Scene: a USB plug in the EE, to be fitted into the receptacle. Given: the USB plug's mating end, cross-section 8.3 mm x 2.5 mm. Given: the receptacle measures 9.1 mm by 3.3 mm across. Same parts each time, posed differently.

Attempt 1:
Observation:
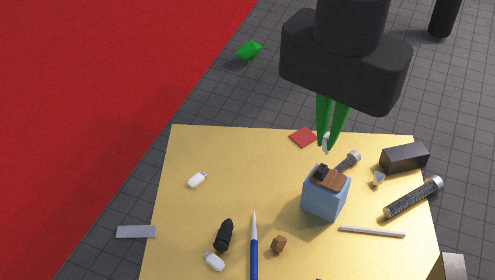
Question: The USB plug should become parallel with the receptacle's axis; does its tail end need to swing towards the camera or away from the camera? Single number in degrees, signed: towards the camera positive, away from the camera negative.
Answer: 4
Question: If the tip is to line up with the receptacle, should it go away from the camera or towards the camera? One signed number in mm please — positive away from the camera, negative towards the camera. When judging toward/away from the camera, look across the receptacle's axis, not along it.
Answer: -10
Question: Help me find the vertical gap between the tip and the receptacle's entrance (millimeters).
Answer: 18 mm

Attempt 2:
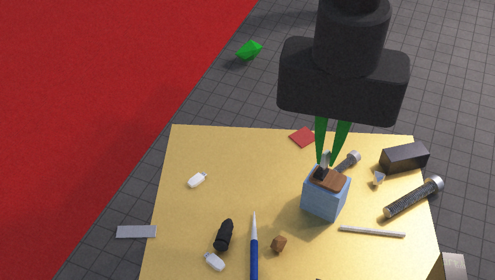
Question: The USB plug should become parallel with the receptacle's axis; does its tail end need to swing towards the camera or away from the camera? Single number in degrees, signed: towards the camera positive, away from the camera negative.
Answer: 2
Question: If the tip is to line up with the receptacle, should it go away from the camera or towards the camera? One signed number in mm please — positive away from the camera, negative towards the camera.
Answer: 0
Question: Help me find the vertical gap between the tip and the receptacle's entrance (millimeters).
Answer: 0 mm

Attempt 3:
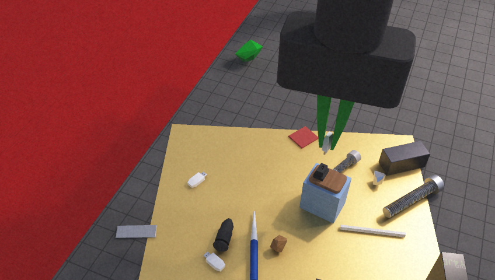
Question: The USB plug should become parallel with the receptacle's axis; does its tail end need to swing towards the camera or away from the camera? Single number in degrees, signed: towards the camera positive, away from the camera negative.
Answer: 9
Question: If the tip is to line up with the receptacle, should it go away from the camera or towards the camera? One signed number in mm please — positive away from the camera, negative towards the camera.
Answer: -1
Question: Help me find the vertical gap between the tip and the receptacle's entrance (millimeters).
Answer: 27 mm

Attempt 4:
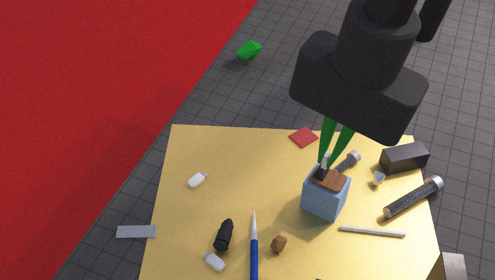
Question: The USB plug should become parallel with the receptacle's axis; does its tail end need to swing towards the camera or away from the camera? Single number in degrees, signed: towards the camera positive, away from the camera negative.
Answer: -5
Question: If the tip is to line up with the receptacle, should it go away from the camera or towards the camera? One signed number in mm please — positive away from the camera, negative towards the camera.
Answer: 0
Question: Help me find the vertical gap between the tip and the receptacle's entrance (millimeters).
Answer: 1 mm

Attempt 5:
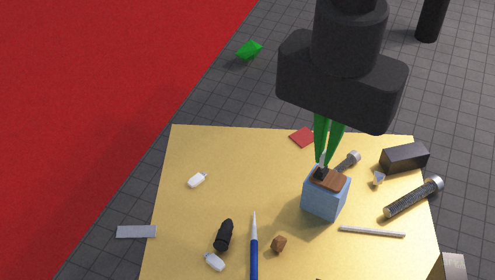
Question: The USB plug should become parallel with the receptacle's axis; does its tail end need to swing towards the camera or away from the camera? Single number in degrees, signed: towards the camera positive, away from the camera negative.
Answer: 0
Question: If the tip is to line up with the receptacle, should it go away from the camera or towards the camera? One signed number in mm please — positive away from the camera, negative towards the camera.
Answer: 0
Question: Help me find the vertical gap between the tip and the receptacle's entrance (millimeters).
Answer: 0 mm

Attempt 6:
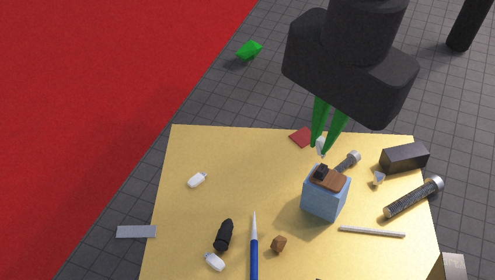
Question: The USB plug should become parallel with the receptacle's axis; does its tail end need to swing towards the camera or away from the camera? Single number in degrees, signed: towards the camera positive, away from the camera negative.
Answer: 6
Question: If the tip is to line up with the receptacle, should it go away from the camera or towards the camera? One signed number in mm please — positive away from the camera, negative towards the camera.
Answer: 2
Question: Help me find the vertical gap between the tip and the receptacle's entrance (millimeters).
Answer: 23 mm
